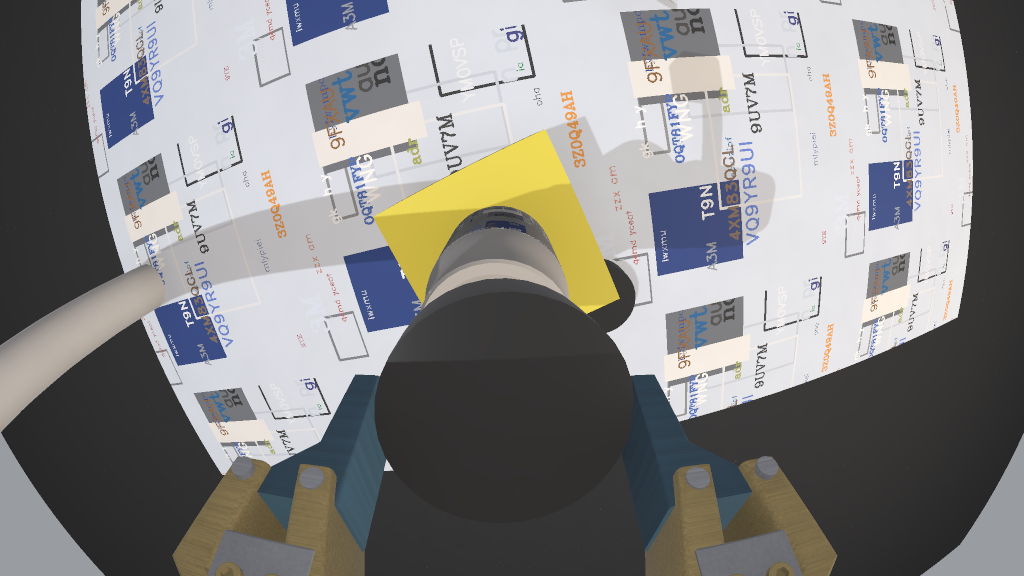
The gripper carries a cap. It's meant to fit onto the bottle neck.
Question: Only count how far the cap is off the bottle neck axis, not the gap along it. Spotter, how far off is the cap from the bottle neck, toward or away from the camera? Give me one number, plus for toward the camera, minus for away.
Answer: +1 mm
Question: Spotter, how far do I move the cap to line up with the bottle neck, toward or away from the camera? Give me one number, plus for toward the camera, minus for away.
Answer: -1 mm
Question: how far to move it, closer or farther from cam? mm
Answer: farther, 1 mm
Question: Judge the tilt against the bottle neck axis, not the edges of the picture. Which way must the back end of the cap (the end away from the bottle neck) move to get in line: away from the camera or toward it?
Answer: Away from the camera
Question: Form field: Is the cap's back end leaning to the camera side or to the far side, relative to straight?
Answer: The back end leans 9.9° to the camera side.
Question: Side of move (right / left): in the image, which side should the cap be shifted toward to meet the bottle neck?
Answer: Left
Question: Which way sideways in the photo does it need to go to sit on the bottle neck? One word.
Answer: left
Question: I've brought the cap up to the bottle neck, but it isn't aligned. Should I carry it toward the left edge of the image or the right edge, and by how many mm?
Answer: The left edge, 2 mm
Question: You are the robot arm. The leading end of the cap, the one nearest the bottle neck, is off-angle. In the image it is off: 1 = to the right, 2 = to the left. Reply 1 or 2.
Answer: 2
